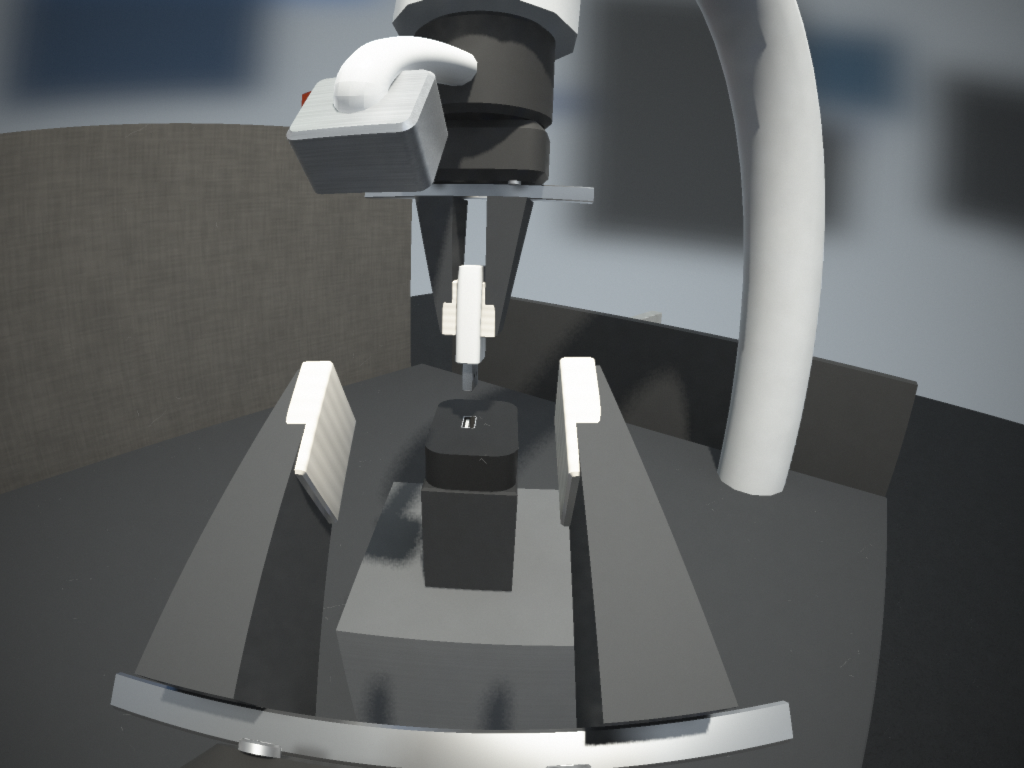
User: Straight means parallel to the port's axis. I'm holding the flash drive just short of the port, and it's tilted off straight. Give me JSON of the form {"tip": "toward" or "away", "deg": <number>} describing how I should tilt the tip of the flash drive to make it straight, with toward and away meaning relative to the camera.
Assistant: {"tip": "away", "deg": 3}

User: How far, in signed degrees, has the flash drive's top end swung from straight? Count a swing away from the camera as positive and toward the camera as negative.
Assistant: +3°

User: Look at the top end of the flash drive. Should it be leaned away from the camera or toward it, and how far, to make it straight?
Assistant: Toward the camera, 3 degrees
